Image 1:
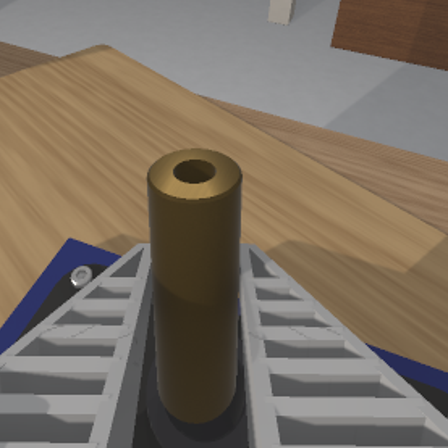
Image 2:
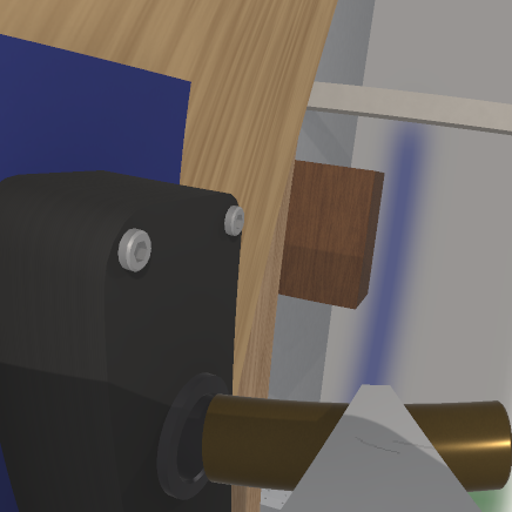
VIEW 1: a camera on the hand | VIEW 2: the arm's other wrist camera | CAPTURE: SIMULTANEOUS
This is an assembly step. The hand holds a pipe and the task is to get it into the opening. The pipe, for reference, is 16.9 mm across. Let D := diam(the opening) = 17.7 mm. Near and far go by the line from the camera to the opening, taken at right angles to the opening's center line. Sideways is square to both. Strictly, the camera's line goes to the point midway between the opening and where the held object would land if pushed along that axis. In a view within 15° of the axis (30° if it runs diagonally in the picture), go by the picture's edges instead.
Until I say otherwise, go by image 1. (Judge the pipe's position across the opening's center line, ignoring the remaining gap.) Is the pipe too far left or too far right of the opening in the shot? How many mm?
Left, 1.9 mm

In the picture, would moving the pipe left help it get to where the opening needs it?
No

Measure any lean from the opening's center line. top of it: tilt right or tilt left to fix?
right

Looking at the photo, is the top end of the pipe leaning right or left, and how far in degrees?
Left, 4°

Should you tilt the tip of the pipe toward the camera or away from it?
away

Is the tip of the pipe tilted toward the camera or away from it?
toward
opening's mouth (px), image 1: (205, 386)
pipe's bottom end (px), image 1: (196, 378)
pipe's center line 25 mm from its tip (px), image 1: (195, 286)
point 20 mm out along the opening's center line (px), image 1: (209, 336)
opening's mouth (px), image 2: (201, 438)
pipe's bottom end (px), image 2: (216, 438)
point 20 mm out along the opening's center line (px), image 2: (303, 469)
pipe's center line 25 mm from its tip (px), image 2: (355, 448)
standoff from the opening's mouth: 3.5 mm
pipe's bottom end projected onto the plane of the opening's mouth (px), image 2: (199, 432)
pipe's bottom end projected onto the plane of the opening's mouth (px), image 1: (196, 385)

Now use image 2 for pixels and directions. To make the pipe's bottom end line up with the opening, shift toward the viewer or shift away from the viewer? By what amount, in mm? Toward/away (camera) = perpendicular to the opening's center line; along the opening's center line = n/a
1.6 mm away

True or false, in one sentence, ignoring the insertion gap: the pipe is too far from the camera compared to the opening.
False, it is not too far from the camera.
